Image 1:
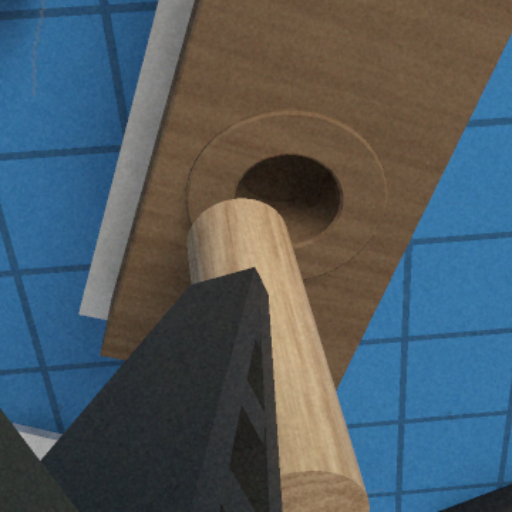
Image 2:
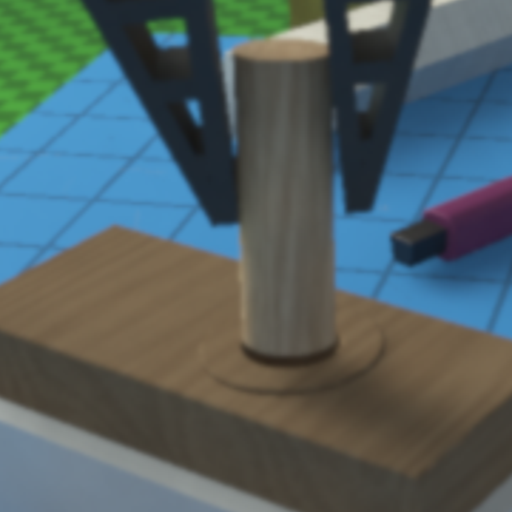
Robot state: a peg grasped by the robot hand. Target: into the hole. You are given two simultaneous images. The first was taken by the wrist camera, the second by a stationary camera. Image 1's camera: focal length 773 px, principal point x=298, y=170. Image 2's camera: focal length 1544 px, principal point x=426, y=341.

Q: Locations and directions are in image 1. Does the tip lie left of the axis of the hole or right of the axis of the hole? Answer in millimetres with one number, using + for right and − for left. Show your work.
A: Tip at x=237, y=240, hole at x=287, y=203
Gap along the axis ≈ 5.4 mm
Pushed straight in, it lands at x=237, y=219
Its miss has a component of 50.8 px left
Scale that way ≈ 6.72 px/mm
Offset = 50.8 / 6.72 = 7.6 mm
Answer: -7.6
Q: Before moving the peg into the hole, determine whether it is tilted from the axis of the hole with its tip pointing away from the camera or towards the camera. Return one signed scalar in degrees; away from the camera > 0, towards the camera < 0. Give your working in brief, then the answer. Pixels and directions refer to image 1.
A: Tip at x=237, y=240
30 mm back along its center line: x=270, y=399
If it were straight, that would be at x=239, y=400
The difference has a component of 2.8 px away from the camera
At about 6.45 px/mm, that's 2.8 / 6.45 = 0.4 mm
Its rear end leans asin(0.4 / 30) = 1° that way, so its tip points towards the camera
Answer: -1
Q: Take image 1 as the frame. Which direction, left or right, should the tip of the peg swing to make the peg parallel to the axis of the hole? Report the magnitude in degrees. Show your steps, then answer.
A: Tip at x=237, y=240
30 mm back along its center line: x=270, y=399
If it were straight, that would be at x=239, y=400
The difference has a component of 30.2 px right
At about 9.08 px/mm, that's 30.2 / 9.08 = 3.3 mm
Its rear end leans asin(3.3 / 30) = 6° that way, so its tip points left
Answer: Right, 6°
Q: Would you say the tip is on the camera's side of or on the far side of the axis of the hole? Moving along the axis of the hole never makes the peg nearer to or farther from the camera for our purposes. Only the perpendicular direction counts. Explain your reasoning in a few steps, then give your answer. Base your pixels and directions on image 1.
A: Image 1: tip at x=237, y=240, hole at x=287, y=203
Image 2: tip at x=289, y=337, hole at x=292, y=342
Let g be the gap along the axis, d the offset away from image 1's camera, and s the offset to the right in image 1
s ≈ -7.6 mm
In image 1 it looks 4.5 mm out along the axis: 0.55 g + 0.84 d + 0.05 s = 4.5
In image 2 it looks 0.9 mm out along the axis: 0.87 g - 0.16 d + 0.46 s = 0.9
Solving: g = 5.5 mm, d = 2.2 mm
Answer: Far side
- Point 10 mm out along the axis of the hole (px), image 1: x=292, y=242
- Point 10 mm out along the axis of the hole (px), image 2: x=288, y=287
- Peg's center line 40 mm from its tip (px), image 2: x=283, y=85
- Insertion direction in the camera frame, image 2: [0.03, 0.87, 0.49]
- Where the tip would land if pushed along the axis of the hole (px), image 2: x=292, y=367
